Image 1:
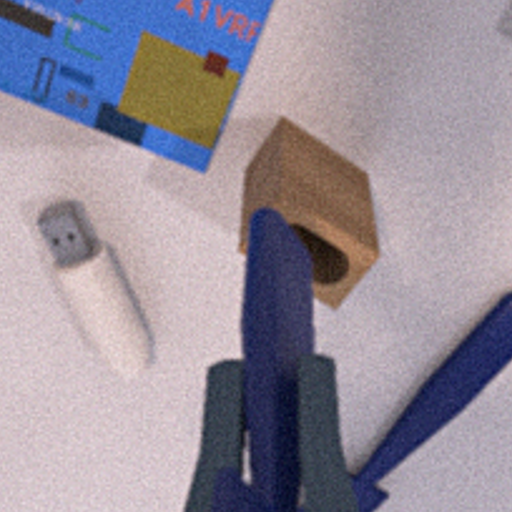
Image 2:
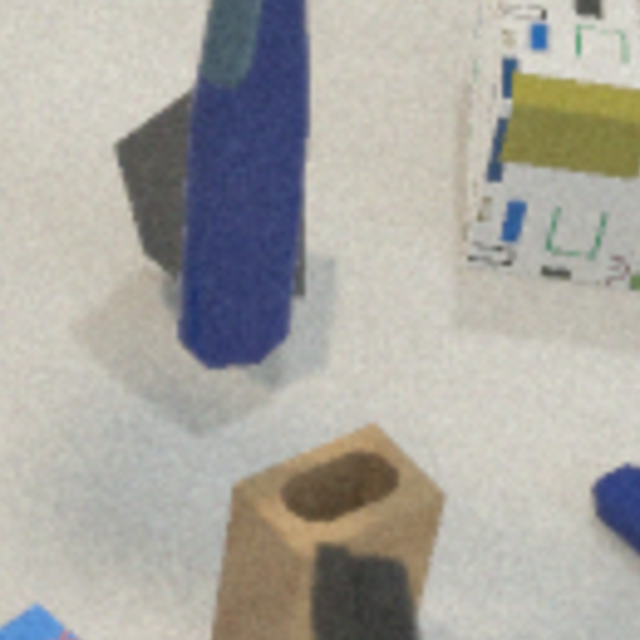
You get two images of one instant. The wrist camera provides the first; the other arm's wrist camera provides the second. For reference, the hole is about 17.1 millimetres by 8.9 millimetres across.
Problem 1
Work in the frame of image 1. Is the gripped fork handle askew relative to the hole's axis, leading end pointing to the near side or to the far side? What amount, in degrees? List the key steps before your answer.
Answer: If it were straight, the gripped fork handle would be seen about 27° from end-on
It's seen about 25° from end-on
Its back end leans 27 - 25 = 2° to the near side, so its leading end points to the far side
=> far side, 2°
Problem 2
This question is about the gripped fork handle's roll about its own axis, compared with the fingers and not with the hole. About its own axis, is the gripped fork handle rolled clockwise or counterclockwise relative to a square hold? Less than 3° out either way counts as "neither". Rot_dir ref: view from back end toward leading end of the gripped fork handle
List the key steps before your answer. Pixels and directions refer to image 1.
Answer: Across its leading end, its midline runs from (272, 238) to (289, 227)
Square in the fingers, that would run from (270, 233) to (291, 232)
So it's rolled about 29° counterclockwise
=> counterclockwise
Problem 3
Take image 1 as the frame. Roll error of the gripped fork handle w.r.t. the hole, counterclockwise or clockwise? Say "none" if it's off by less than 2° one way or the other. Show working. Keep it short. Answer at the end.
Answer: Across its leading end, its midline runs from (272, 238) to (289, 227)
Matched to the hole, that would run from (275, 240) to (286, 225)
So it's rolled about 22° clockwise
=> clockwise
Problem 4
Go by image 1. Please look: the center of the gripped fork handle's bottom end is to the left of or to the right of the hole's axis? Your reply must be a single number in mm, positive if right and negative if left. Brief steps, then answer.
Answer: Leading end at (281, 233), hole at (309, 255)
Gap along the axis ≈ 20.5 mm
Pushed straight in, it lands at (281, 181)
Its miss has a component of 27.0 px left
Scale that way ≈ 5.26 px/mm
Offset = 27.0 / 5.26 = 5.1 mm
=> -5.1
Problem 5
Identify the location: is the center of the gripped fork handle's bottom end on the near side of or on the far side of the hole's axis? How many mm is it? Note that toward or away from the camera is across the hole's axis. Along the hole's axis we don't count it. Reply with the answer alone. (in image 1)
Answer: near side, 15.4 mm
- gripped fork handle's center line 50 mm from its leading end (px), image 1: (277, 401)
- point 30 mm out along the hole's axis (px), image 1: (313, 340)
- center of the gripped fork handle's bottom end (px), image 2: (232, 357)
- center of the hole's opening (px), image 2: (340, 486)
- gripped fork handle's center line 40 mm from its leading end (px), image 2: (252, 88)
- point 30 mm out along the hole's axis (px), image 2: (373, 311)
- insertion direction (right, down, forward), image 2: [-0.06, 0.79, 0.61]
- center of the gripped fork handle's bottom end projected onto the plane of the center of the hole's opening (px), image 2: (216, 474)
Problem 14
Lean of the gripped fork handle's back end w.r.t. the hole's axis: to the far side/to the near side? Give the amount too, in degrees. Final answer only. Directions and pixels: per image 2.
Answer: 0°
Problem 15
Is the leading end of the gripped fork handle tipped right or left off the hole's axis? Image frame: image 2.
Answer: right
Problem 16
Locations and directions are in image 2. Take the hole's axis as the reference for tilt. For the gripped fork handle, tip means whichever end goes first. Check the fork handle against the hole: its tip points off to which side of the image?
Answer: Right
